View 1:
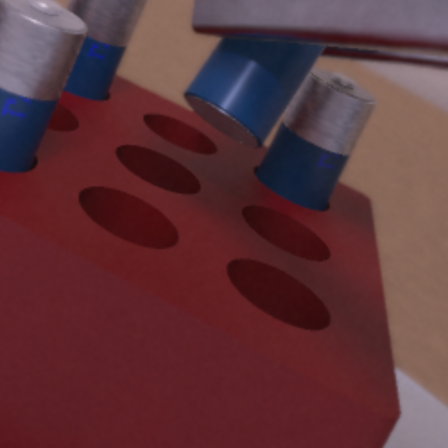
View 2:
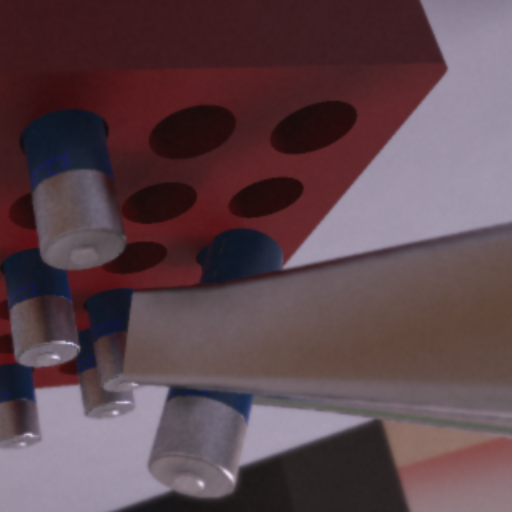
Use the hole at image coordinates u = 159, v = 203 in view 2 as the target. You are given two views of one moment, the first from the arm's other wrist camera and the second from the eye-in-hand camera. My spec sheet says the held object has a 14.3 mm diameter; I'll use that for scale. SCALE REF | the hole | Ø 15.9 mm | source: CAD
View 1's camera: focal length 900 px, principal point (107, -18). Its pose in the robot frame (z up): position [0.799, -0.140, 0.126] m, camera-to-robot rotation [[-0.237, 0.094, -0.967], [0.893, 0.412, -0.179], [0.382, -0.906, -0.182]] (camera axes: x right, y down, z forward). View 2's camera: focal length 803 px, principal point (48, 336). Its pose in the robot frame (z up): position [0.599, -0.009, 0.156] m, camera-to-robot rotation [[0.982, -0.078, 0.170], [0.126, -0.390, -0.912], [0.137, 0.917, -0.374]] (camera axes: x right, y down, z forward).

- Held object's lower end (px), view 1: (220, 121)
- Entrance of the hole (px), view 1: (158, 168)
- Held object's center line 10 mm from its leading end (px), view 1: (255, 69)
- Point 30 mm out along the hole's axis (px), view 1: (229, 10)
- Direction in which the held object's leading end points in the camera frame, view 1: [-0.57, 0.78, -0.26]
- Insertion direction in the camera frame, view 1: [-0.38, 0.91, 0.18]
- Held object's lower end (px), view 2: (246, 252)
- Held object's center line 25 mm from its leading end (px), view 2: (220, 354)
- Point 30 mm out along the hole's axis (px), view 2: (188, 337)
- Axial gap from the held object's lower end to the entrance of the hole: 15.9 mm
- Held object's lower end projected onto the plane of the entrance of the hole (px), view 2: (228, 183)
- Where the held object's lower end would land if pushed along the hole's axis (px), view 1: (179, 211)

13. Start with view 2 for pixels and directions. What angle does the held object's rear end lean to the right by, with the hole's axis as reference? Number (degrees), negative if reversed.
-21

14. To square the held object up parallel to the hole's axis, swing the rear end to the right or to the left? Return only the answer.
Right

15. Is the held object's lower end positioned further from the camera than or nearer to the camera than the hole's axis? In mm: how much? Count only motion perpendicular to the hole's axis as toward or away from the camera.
0.6 mm nearer

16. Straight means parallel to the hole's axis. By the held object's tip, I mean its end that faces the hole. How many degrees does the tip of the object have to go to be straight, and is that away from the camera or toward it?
20°, toward the camera

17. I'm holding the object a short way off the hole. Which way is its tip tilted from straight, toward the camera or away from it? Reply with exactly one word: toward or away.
away
